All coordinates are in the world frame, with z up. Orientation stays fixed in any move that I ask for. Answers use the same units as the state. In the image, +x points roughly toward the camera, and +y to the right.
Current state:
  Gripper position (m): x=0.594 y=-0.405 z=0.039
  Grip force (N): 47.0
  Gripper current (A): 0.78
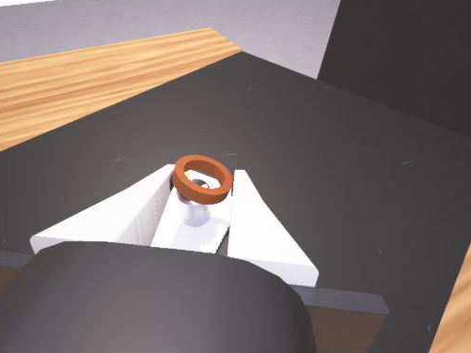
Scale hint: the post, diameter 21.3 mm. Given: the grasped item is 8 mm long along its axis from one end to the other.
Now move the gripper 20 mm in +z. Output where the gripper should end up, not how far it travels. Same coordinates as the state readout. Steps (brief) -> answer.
Now at x=0.594 y=-0.405 z=0.039
Move by x=0.000 y=0.000 z=0.020
x: 0.594 + 0.000 = 0.594
y: -0.405 + 0.000 = -0.405
z: 0.039 + 0.020 = 0.059
Answer: x=0.594 y=-0.405 z=0.059
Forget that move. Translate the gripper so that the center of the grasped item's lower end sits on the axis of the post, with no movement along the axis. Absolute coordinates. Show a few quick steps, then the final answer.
Now at x=0.594 y=-0.405 z=0.039
Move by x=-0.002 y=-0.005 z=0.000
x: 0.594 - 0.002 = 0.592
y: -0.405 - 0.005 = -0.410
z: 0.039 + 0.000 = 0.039
Answer: x=0.592 y=-0.410 z=0.039
